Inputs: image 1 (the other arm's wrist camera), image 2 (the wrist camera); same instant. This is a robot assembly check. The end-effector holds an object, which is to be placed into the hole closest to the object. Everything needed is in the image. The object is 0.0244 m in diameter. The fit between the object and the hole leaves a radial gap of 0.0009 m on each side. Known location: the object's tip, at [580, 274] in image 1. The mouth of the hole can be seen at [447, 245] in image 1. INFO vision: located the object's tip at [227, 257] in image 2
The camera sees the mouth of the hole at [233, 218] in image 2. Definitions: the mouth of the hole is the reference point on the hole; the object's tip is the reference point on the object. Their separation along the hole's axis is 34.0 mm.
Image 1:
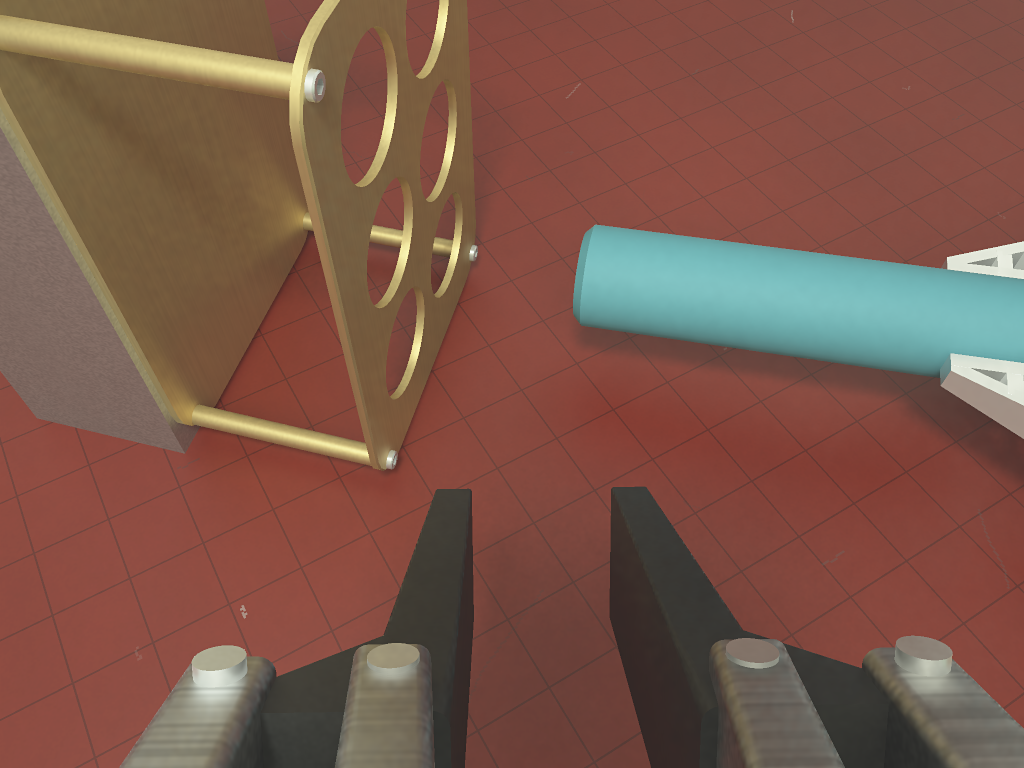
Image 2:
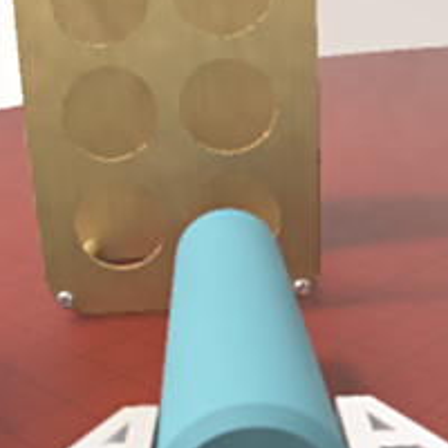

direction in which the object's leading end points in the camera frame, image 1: [-0.97, -0.15, 0.16]
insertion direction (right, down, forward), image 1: [-0.97, -0.21, 0.14]

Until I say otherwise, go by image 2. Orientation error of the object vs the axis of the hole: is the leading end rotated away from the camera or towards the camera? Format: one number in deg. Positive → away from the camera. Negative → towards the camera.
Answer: +3
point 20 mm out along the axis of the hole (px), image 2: [233, 240]

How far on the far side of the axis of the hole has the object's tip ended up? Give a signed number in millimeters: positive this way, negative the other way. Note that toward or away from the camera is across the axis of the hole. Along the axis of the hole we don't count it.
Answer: -0.4

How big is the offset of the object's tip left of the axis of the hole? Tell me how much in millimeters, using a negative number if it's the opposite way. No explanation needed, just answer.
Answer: +1.5
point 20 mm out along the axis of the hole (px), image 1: [525, 260]
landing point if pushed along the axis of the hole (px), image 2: [227, 217]
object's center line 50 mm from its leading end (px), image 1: [793, 303]
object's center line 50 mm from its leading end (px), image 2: [236, 338]
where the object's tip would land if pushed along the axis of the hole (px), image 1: [445, 248]

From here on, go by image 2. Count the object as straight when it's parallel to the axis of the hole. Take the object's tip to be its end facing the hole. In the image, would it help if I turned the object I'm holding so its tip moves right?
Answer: Yes

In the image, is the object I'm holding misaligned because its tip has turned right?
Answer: No

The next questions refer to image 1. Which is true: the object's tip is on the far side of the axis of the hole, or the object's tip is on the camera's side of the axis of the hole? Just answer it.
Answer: camera's side

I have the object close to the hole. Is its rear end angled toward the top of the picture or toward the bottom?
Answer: Top

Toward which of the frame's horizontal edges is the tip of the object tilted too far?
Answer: Toward the bottom edge

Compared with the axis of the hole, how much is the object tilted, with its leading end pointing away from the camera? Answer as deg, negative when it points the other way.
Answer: +1
